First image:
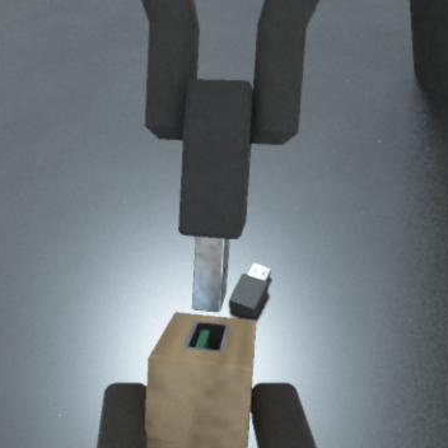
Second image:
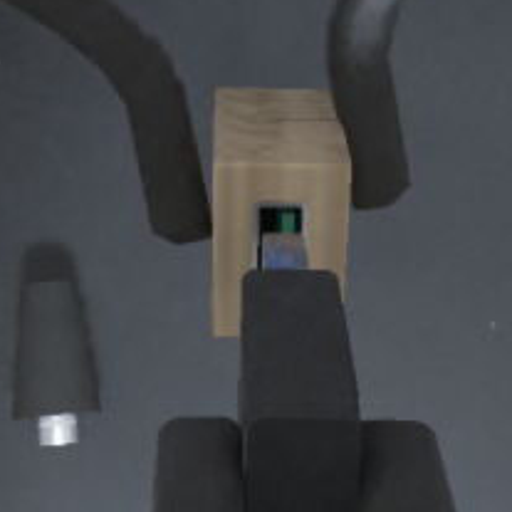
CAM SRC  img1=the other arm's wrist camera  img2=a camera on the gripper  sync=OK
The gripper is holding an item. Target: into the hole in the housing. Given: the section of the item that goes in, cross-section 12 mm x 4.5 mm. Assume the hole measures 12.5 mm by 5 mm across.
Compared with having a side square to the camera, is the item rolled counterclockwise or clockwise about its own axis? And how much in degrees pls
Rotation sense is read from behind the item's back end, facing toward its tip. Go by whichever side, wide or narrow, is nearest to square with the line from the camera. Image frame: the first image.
Clockwise, 5°

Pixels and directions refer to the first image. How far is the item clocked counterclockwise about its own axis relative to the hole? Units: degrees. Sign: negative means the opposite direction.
0

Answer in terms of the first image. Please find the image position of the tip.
[210, 301]

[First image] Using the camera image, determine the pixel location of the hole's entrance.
[207, 335]

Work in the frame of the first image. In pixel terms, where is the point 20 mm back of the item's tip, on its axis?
[217, 179]

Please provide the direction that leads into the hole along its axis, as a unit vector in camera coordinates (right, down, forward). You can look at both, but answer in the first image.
[-0.05, 0.99, 0.13]

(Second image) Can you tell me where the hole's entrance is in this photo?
[279, 255]

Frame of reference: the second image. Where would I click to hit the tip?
[281, 281]

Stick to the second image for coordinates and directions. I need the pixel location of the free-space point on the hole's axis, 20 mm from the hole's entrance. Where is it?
[288, 355]

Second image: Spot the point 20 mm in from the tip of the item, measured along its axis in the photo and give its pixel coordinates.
[291, 392]

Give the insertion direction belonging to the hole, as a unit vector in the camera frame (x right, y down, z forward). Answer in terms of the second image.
[0.02, -0.38, 0.93]

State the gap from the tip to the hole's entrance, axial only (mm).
5.9 mm

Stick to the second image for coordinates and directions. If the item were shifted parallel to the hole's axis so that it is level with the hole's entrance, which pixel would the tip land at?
[279, 255]

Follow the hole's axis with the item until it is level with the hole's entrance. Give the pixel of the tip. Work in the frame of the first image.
[207, 335]

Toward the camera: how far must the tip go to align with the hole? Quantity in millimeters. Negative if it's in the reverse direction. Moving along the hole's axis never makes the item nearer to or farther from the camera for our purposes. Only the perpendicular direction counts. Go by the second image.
0.0
